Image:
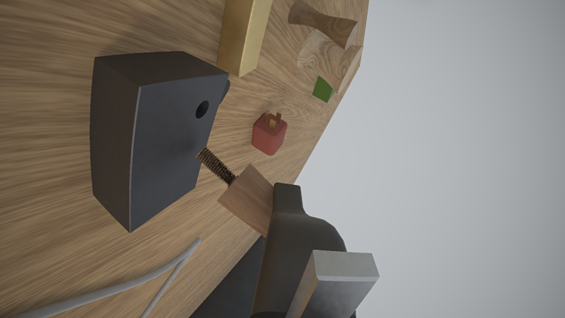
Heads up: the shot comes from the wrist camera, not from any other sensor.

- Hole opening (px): (202, 109)
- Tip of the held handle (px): (200, 151)
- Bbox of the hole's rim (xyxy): [195, 100, 208, 118]
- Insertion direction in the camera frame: [-0.85, -0.51, 0.16]
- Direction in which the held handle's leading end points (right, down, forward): [-0.74, -0.67, -0.08]
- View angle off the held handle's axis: 80°
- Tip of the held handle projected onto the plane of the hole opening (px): (194, 147)
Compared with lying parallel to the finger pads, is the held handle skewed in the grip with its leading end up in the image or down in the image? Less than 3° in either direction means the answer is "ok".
Up
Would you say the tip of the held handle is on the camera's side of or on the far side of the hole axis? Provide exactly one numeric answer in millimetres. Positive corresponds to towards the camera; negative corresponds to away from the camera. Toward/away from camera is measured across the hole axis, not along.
-14.4
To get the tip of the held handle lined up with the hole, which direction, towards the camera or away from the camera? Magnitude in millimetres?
Towards, 14.4 mm
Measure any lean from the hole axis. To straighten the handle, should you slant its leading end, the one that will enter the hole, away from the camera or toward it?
away
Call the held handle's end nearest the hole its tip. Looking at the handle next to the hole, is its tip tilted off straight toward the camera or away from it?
Its tip is tilted off toward the camera.
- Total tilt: 18°
